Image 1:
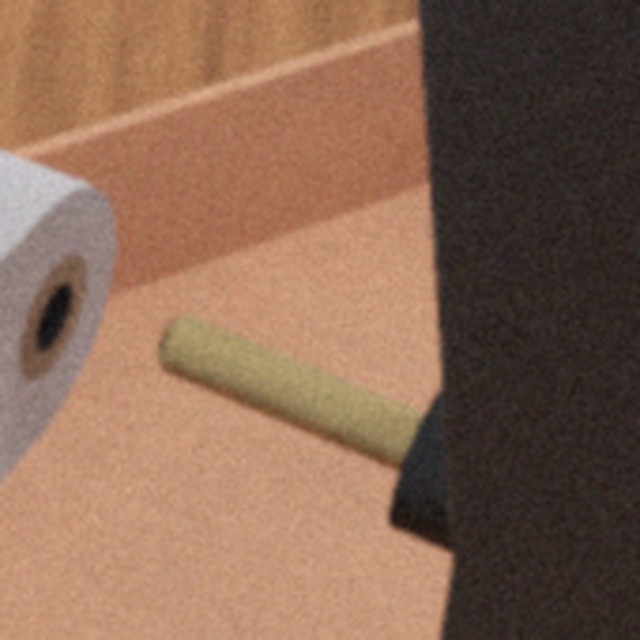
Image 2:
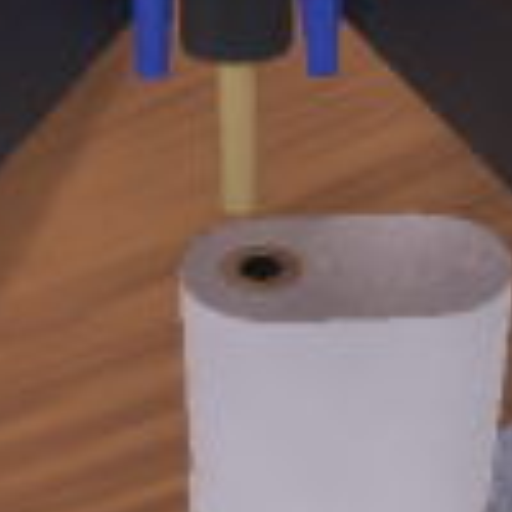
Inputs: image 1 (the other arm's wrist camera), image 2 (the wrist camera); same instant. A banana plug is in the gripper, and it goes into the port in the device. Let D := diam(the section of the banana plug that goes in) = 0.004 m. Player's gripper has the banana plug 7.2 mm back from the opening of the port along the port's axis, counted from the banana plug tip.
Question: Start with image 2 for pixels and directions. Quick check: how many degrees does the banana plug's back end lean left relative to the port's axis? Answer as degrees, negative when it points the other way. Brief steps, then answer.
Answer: Tip at [240, 209]
20 mm back along its center line: [236, 22]
If it were straight, that would be at [236, 24]
The difference has a component of 0.5 px right
At about 10.76 px/mm, that's 0.5 / 10.76 = 0.0 mm
Its back end leans asin(0.0 / 20) = 0° that way
Answer: 0
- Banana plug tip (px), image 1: [167, 339]
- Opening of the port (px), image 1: [53, 317]
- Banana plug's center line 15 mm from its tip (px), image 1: [381, 430]
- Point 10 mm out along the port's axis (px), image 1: [191, 372]
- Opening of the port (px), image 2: [260, 268]
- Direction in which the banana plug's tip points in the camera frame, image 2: [0.01, 0.95, 0.32]
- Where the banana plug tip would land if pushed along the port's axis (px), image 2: [241, 268]
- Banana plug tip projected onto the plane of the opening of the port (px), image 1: [68, 300]
